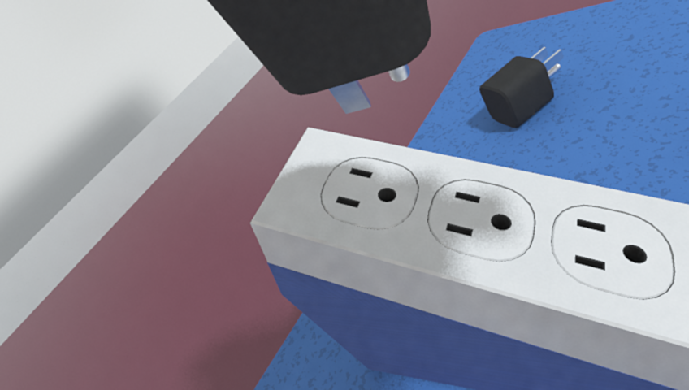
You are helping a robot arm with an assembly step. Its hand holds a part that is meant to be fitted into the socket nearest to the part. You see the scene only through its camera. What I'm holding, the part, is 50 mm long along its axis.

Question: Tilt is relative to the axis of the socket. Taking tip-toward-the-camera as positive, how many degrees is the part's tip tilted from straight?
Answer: -16 degrees

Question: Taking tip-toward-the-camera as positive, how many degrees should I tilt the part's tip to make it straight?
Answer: 16 degrees

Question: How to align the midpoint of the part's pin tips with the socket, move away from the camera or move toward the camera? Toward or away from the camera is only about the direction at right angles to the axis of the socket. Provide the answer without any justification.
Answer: Away

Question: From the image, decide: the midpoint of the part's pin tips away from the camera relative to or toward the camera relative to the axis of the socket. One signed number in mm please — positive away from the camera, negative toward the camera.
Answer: -0.9

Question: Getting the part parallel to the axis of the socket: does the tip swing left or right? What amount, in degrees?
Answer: Left, 17°

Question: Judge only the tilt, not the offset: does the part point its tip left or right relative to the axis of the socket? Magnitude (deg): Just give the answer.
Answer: Right, 17°

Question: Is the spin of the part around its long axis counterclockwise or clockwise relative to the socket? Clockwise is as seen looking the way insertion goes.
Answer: Counterclockwise
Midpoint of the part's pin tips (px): [376, 81]
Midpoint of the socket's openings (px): [369, 190]
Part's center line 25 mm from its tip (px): [337, 4]
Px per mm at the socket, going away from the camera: 2.4
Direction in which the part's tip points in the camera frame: [0.37, 0.35, 0.86]
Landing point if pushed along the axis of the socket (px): [379, 192]
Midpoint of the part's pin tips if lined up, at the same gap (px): [363, 79]
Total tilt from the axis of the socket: 23°
